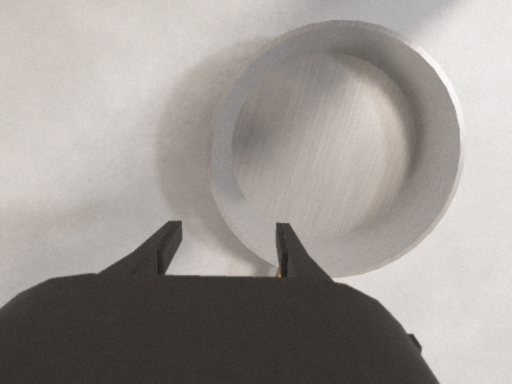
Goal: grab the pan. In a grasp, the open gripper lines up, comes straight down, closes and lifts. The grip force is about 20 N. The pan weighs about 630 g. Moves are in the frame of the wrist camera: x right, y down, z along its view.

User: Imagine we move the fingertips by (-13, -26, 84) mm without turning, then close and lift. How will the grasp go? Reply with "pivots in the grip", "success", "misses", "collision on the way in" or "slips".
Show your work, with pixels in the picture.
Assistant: Open fingertips: (187, 178) and (249, 179)
Their height above the table: 40 mm
Way in: clear.
The fingers overlap it by 7 mm from their tips.
Width at the pads: 5 mm
Once gripped, the pads press on it about 10° from head-on.
Weight: about 630 g
Center of mass: (323, 163), 78 mm horizontally from the middle of where it's gripped
That's more twist than the pads can resist.
Answer: pivots in the grip

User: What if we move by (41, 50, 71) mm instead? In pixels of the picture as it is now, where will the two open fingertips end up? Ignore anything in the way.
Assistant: (268, 296) and (334, 298)

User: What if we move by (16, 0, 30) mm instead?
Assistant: (223, 224) and (303, 226)

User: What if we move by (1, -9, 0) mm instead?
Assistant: (184, 210) and (278, 212)

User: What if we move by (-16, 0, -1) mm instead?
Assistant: (146, 230) and (240, 232)

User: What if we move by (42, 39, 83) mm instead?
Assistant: (268, 275) and (331, 276)

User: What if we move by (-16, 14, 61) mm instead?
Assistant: (174, 242) and (243, 244)

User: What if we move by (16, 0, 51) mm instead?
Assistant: (225, 221) and (297, 222)

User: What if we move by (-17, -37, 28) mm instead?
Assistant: (160, 153) and (241, 155)
